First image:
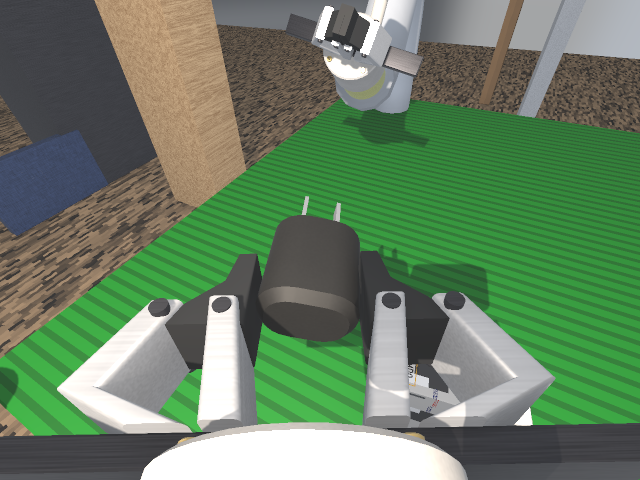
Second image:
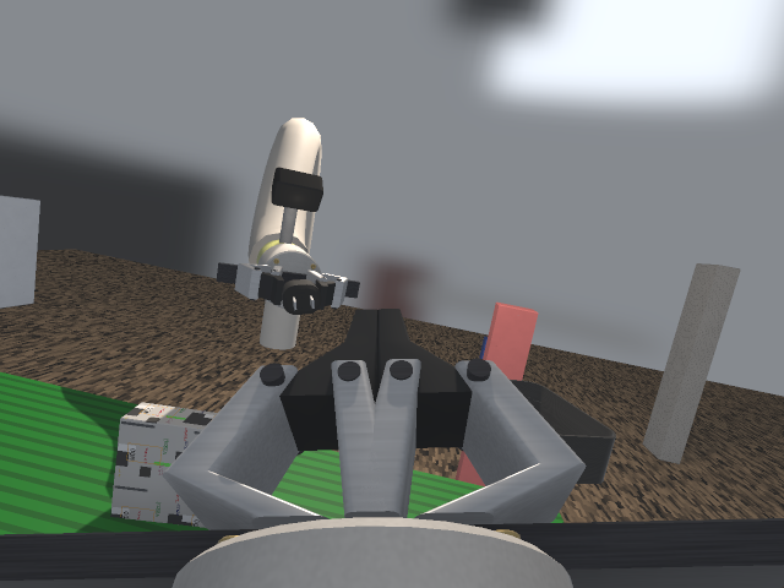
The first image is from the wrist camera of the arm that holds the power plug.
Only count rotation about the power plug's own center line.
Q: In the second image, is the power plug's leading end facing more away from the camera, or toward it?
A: Toward

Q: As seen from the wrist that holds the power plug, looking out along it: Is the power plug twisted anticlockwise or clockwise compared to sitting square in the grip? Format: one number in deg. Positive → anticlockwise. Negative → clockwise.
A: -12.2

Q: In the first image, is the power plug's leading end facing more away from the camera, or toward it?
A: Away

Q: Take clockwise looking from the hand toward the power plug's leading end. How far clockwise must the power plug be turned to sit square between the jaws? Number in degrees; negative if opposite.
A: -12.2
